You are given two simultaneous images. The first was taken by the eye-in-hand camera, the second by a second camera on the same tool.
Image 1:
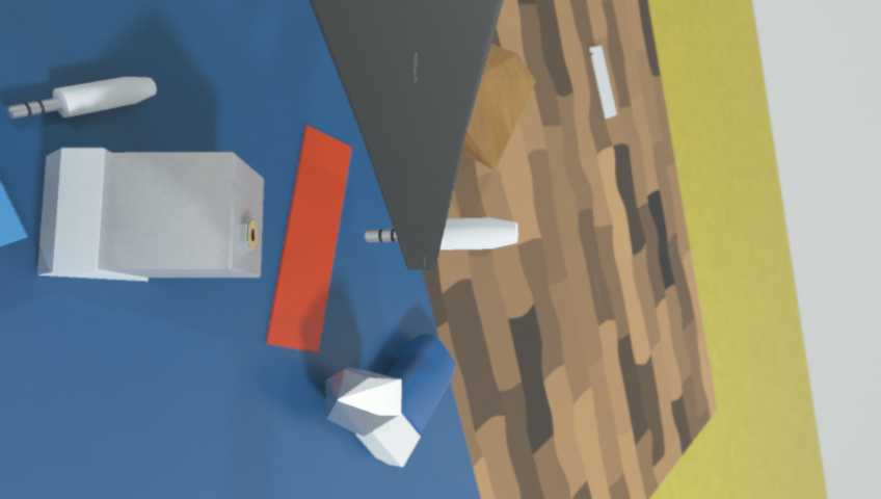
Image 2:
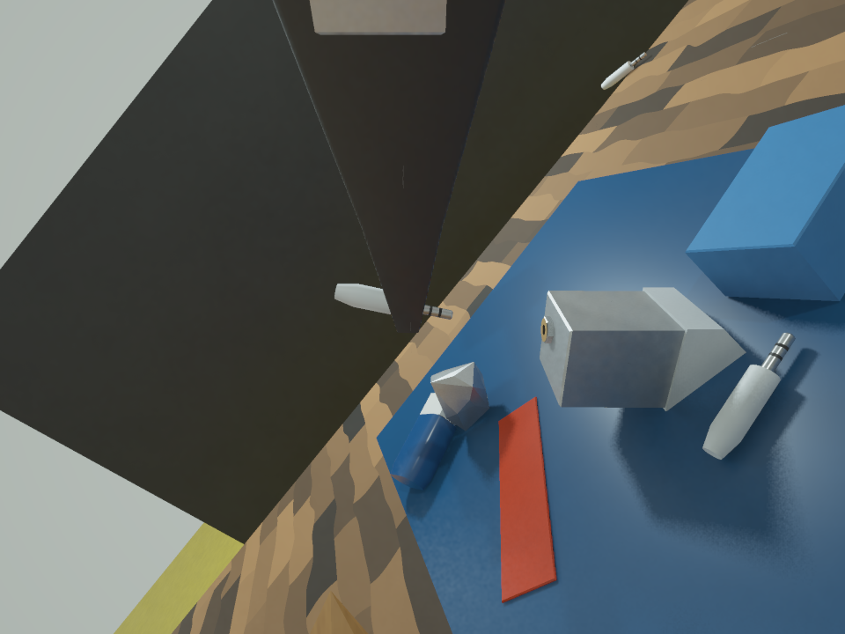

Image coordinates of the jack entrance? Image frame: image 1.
(252, 235)

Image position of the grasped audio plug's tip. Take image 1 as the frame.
(365, 236)

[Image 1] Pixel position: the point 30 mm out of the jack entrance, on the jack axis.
(355, 235)

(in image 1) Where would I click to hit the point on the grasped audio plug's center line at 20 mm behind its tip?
(434, 234)

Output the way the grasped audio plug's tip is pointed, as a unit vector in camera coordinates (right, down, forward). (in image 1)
[-0.98, 0.02, 0.22]

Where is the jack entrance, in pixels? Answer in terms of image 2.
(543, 329)

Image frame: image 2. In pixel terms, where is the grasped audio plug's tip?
(452, 315)

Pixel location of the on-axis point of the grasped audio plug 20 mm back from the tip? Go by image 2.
(398, 304)

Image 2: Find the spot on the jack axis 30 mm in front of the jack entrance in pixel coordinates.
(461, 329)

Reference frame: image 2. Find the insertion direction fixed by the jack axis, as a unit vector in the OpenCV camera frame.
[1.00, 0.00, 0.00]

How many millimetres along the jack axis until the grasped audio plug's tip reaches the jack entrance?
34 mm

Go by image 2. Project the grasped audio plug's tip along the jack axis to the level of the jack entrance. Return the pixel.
(544, 315)

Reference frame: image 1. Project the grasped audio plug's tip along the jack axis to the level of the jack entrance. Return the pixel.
(247, 236)

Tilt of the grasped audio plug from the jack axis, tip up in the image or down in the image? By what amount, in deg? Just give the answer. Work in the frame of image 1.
1.2 degrees down

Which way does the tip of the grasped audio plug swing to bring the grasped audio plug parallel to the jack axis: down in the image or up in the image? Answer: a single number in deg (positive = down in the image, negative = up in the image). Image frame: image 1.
-1.2

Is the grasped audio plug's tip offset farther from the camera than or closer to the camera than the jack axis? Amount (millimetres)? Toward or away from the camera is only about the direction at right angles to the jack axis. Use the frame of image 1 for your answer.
5 mm closer

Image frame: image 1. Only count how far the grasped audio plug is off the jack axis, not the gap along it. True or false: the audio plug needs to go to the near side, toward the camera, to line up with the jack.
False

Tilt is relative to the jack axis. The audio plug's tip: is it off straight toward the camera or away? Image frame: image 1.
Away, by 12.5°.

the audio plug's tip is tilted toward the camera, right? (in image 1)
no

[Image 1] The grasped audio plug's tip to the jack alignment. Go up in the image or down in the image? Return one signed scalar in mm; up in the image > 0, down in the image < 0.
0
